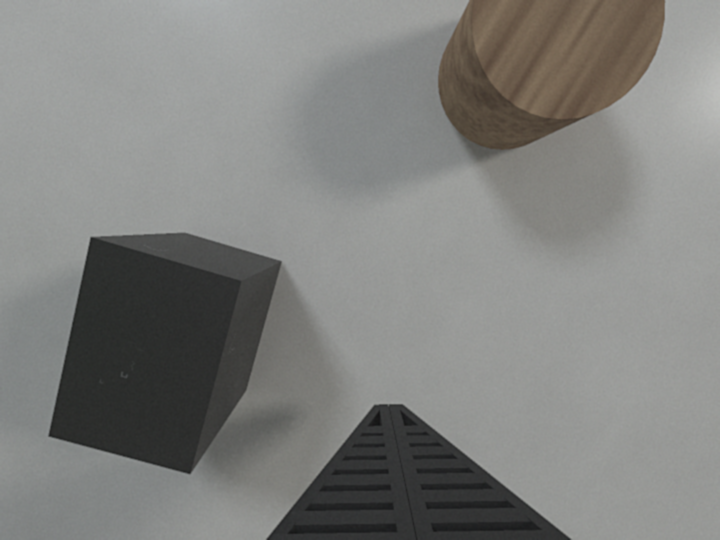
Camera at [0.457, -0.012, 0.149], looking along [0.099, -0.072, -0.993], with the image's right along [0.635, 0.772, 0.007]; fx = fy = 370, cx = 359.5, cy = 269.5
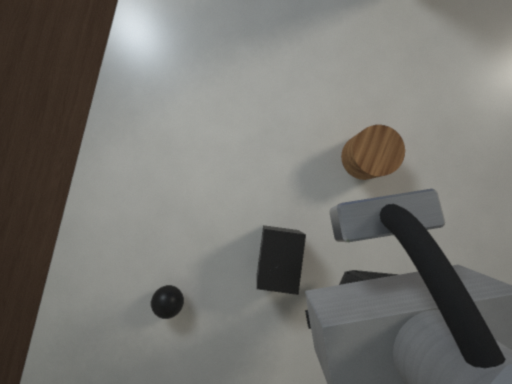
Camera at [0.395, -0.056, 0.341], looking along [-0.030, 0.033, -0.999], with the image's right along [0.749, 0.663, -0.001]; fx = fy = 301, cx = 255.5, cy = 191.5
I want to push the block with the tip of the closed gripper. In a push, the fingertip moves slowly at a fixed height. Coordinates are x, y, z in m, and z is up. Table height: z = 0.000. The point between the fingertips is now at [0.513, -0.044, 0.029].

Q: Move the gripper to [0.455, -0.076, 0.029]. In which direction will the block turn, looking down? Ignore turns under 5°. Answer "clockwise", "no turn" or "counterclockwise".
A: no turn

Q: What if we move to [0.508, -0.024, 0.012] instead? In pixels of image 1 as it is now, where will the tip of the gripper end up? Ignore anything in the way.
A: [417, 347]

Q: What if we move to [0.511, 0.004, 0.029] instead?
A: [496, 318]

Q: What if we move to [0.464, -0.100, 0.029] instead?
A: [170, 406]

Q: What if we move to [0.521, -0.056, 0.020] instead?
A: [375, 433]

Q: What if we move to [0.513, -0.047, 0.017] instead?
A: [381, 399]

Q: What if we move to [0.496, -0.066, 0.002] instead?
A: [316, 381]
